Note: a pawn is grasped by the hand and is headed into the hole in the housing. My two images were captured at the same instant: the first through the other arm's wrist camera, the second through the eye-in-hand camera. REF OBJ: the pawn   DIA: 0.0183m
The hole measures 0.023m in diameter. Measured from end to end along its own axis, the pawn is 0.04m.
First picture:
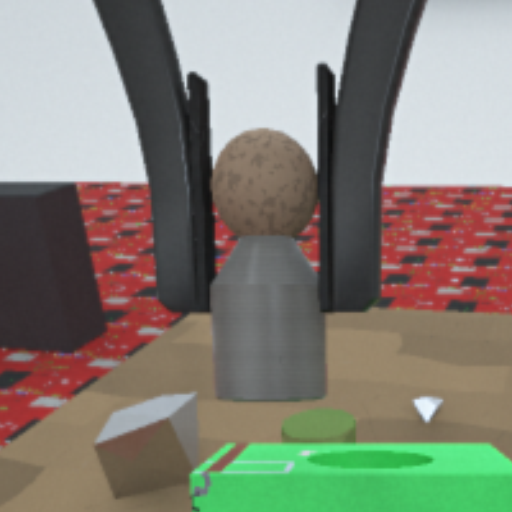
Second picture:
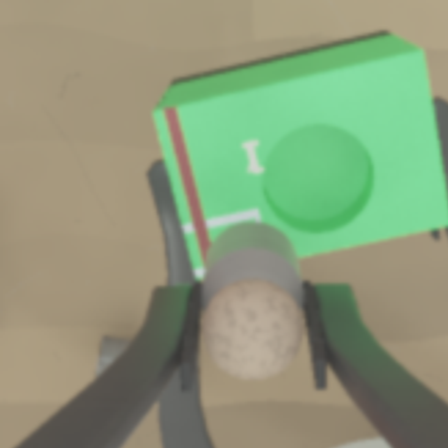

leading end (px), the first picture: [271, 398]
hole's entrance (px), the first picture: [370, 459]
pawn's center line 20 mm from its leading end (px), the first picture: [267, 268]
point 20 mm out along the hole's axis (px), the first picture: [370, 344]
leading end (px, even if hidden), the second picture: [251, 264]
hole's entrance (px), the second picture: [318, 179]
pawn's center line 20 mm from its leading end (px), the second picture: [252, 302]
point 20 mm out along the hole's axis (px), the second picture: [326, 206]
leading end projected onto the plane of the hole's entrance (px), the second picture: [251, 246]
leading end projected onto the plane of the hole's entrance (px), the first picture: [273, 468]
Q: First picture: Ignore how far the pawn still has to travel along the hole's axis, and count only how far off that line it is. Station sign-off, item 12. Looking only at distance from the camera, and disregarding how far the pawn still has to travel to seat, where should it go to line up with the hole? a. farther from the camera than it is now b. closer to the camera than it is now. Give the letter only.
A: a
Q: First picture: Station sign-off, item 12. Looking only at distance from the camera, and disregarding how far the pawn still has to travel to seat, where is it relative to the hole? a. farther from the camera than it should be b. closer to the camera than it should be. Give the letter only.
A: b
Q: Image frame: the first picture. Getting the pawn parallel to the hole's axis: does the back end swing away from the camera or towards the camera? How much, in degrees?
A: 0.0°
